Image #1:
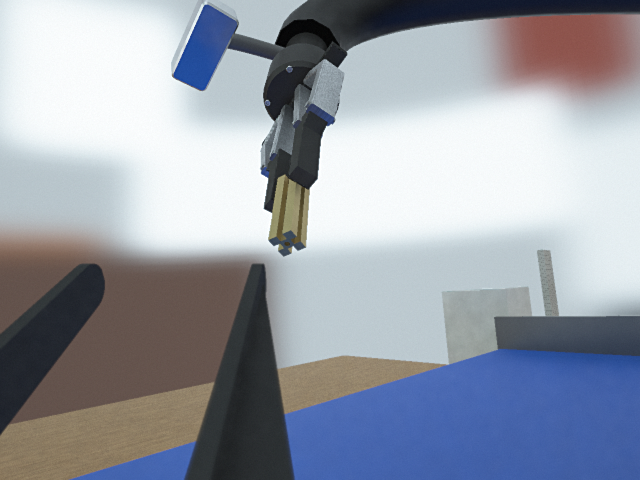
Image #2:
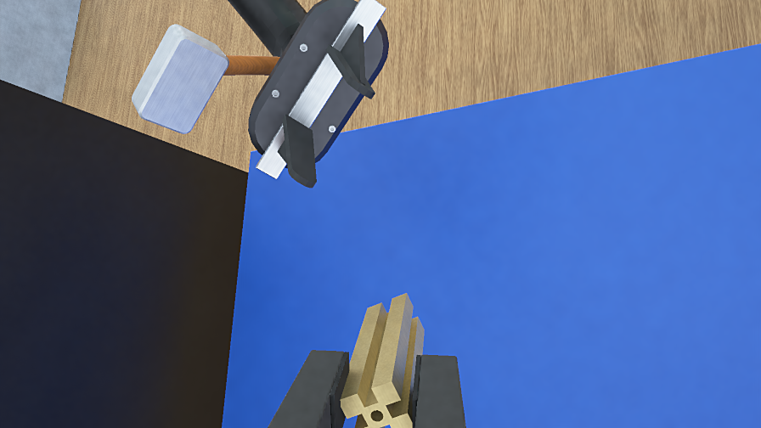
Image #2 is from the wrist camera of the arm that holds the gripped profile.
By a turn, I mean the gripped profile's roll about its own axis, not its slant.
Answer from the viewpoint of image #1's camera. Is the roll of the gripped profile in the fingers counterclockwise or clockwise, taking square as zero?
clockwise
